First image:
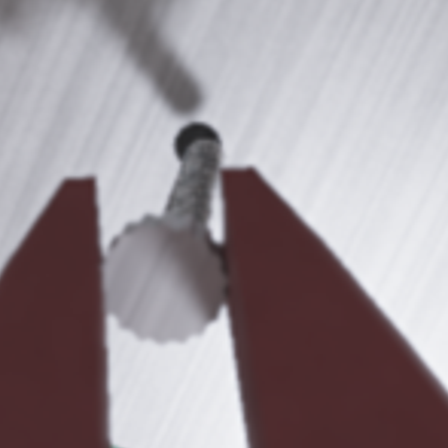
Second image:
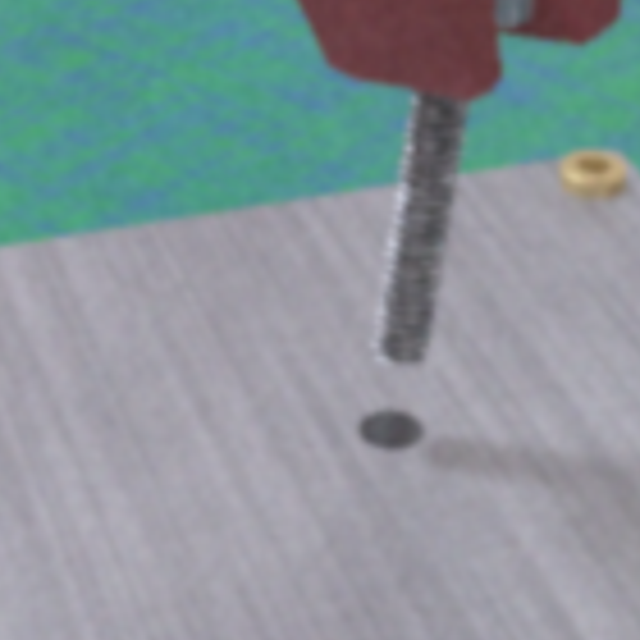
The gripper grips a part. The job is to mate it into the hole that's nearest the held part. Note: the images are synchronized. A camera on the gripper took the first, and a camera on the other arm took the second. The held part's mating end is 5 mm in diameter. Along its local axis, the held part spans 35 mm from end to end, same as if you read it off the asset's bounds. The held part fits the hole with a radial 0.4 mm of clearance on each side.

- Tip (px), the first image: [205, 160]
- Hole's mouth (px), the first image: [197, 145]
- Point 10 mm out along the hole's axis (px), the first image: [203, 171]
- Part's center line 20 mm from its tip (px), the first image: [183, 225]
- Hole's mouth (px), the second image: [391, 429]
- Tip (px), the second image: [398, 356]
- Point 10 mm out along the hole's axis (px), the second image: [396, 335]
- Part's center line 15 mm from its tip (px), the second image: [425, 195]
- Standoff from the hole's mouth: 8.4 mm
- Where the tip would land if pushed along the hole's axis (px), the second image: [394, 435]
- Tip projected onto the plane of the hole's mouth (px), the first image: [201, 138]
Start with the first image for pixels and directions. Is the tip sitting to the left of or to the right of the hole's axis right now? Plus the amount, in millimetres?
0.6 mm right
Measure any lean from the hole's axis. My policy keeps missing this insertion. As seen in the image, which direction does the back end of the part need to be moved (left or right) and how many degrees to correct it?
Right, 10 degrees
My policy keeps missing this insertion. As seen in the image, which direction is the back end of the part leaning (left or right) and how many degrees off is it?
Left, 10 degrees
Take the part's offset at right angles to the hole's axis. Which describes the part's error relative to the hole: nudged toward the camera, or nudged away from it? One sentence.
It's nudged toward the camera.
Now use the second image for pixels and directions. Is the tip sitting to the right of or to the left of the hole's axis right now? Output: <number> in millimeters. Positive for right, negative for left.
0.3
